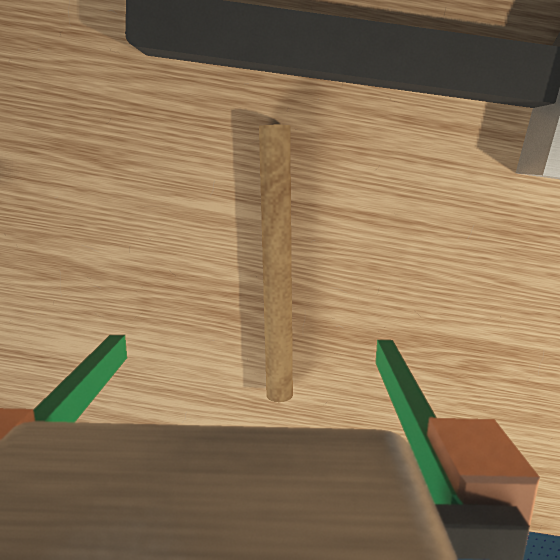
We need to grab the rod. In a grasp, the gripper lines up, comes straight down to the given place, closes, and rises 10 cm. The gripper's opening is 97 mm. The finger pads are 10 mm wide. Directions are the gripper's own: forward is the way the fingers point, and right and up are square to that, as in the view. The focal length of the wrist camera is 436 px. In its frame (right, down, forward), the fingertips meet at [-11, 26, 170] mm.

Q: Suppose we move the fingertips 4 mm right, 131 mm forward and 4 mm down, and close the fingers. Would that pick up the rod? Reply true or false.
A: true

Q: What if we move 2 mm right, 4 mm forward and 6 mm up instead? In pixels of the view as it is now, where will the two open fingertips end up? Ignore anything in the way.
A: [135, 326] and [380, 330]

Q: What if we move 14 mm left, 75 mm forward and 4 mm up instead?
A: [151, 282] and [325, 285]

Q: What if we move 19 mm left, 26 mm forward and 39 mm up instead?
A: [97, 234] and [325, 237]

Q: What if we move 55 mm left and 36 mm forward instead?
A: [39, 311] and [243, 315]
